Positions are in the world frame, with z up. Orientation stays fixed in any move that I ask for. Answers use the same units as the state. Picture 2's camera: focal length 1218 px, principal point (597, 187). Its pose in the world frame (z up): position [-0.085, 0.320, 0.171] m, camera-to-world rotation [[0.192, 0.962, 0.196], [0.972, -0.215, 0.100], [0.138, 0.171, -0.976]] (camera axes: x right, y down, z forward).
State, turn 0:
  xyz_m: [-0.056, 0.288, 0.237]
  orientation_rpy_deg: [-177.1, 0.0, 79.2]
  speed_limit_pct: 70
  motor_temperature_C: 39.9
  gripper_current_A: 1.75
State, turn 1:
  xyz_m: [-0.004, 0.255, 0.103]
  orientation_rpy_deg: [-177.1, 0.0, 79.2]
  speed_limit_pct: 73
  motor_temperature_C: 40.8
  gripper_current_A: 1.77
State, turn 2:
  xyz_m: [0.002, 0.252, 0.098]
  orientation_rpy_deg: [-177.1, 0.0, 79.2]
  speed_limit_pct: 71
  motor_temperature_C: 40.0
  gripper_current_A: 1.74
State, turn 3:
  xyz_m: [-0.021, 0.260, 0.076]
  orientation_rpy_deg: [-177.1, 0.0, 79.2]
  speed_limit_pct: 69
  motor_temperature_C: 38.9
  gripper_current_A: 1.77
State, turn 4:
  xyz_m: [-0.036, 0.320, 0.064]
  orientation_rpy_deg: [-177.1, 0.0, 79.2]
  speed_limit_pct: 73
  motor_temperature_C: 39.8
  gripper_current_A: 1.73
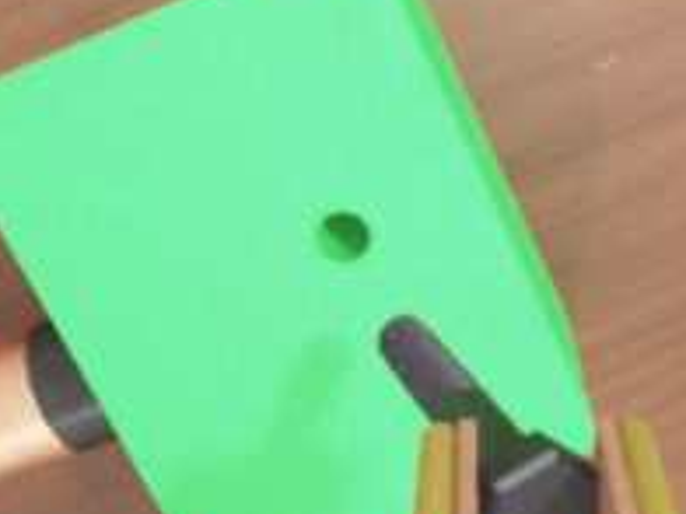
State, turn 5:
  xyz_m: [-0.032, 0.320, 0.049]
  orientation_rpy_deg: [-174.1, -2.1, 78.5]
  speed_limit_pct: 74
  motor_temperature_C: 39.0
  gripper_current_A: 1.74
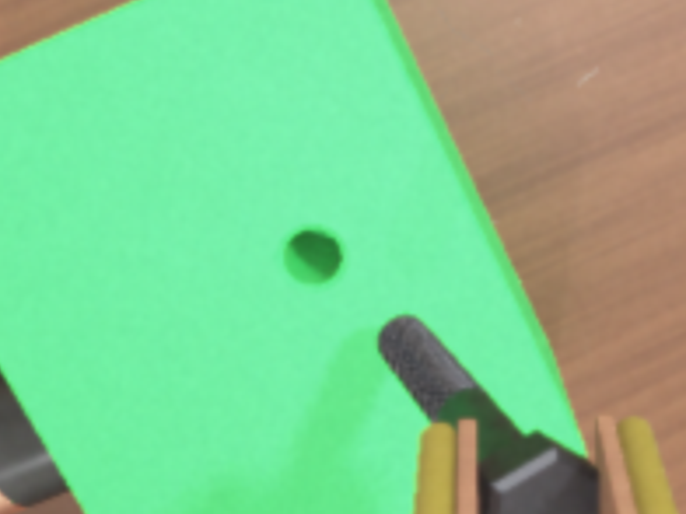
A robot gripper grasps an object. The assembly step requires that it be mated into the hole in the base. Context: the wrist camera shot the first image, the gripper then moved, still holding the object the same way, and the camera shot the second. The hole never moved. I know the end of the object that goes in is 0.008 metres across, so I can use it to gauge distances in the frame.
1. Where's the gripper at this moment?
[-0.032, 0.320, 0.049]

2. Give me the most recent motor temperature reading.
39.0 C
